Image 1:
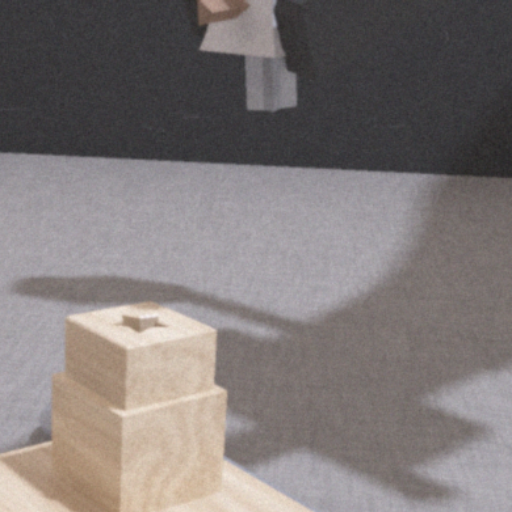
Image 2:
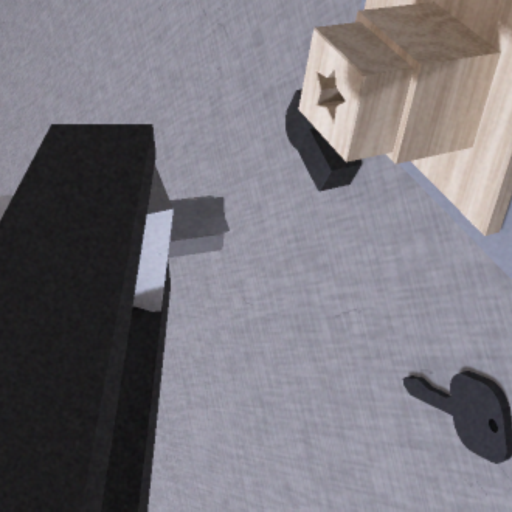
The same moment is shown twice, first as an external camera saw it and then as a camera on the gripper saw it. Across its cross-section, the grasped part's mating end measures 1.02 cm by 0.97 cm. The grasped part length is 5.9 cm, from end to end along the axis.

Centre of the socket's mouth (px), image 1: (139, 322)
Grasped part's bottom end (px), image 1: (271, 106)
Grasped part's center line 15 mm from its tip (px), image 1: (268, 33)
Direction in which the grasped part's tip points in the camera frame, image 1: [0.09, 0.92, 0.39]
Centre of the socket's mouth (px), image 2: (328, 93)
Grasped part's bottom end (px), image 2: (220, 219)
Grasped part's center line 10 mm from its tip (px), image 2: (166, 227)
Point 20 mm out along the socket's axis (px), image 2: (251, 106)
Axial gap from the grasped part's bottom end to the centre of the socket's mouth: 42.2 mm
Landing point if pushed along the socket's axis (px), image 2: (408, 176)
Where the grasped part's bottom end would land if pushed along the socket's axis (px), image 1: (258, 300)
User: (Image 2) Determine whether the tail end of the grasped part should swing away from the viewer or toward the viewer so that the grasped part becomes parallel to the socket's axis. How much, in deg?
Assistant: Toward, 6°
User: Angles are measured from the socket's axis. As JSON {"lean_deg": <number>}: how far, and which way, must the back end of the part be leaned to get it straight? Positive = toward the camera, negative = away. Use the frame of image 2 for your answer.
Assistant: {"lean_deg": 6}
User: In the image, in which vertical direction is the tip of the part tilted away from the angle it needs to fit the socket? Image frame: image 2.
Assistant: Down
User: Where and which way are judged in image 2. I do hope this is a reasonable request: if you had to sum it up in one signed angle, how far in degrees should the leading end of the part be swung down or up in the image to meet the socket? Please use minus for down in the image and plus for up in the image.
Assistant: +5°
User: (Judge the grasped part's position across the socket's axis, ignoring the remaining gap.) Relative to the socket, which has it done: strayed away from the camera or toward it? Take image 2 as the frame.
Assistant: toward
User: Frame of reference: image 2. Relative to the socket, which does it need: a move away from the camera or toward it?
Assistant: away
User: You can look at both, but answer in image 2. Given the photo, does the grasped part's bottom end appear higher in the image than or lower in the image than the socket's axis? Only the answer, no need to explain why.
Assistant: Lower
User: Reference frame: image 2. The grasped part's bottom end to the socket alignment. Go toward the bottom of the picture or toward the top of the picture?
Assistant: Up
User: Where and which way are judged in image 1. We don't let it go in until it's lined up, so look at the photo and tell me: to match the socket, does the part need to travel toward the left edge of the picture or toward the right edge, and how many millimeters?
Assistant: Toward the left edge, 24.8 mm
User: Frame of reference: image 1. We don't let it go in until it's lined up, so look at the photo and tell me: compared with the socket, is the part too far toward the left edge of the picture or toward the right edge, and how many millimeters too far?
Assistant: Toward the right edge, 24.8 mm
